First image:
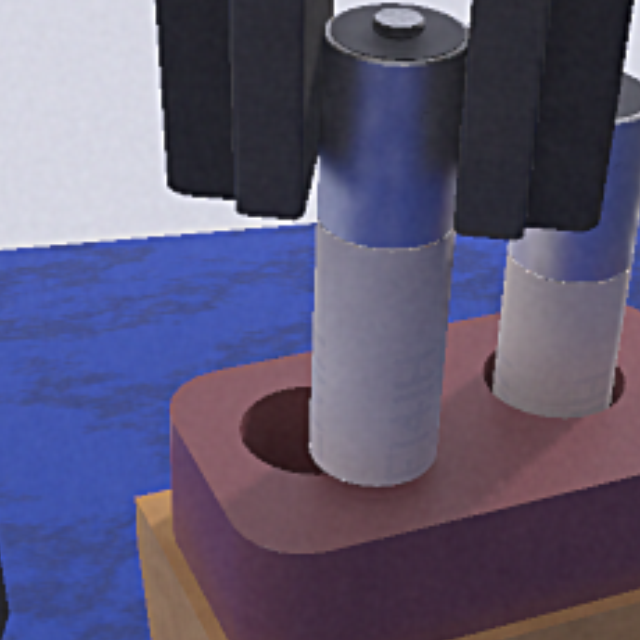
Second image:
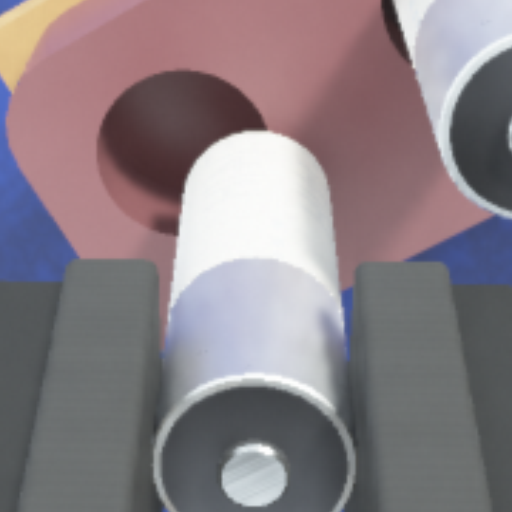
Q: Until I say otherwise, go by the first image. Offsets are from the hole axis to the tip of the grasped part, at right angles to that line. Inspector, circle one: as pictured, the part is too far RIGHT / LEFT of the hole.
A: Right

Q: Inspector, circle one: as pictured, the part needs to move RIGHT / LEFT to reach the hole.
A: Left

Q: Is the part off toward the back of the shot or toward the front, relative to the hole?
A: Toward the front

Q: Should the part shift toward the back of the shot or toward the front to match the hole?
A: Toward the back

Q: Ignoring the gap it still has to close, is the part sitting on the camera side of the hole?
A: Yes
